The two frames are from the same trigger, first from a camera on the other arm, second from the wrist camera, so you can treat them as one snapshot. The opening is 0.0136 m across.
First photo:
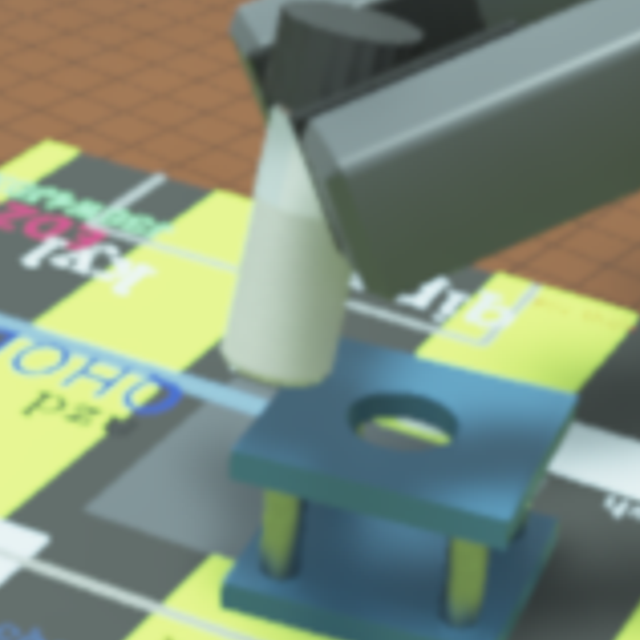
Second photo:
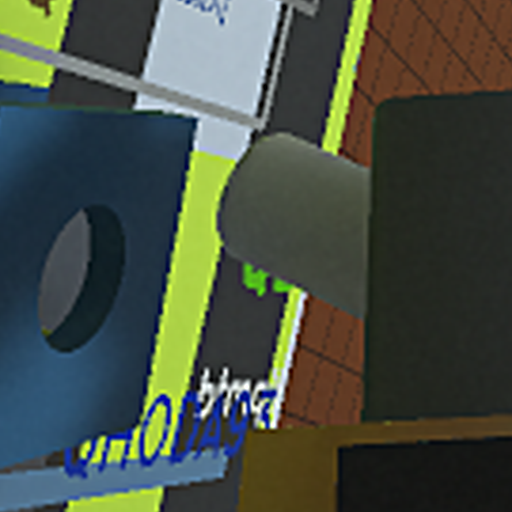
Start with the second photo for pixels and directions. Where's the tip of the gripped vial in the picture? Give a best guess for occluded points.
(253, 191)

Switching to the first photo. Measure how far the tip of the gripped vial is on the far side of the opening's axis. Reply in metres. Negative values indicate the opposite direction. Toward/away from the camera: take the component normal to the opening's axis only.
-0.0052

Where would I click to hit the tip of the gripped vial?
(274, 365)

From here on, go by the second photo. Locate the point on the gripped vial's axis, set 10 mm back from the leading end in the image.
(337, 230)

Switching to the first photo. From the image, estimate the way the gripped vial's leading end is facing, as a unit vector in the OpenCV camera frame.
[-0.23, 0.94, 0.26]

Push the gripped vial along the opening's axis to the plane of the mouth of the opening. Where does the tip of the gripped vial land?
(269, 431)

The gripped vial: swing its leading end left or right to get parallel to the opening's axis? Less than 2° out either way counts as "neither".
right

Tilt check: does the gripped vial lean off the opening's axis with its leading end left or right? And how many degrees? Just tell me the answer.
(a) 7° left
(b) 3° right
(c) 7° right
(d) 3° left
a

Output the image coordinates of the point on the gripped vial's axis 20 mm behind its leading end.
(311, 204)

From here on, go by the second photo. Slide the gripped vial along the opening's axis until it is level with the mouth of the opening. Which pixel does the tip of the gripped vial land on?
(175, 174)

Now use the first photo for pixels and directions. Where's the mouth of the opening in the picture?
(402, 420)

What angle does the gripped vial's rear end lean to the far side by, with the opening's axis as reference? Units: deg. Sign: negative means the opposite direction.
9

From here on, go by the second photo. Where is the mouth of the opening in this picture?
(83, 277)

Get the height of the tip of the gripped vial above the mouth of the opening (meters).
0.0089

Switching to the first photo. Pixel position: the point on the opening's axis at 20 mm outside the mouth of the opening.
(419, 273)

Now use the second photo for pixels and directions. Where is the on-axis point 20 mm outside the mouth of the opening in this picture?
(275, 326)

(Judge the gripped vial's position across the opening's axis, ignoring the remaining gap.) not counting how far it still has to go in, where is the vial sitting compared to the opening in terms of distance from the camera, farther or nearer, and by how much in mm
farther, 11.8 mm

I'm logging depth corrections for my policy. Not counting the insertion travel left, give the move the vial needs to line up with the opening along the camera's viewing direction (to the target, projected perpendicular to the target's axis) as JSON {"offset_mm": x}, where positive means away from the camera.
{"offset_mm": -11.8}
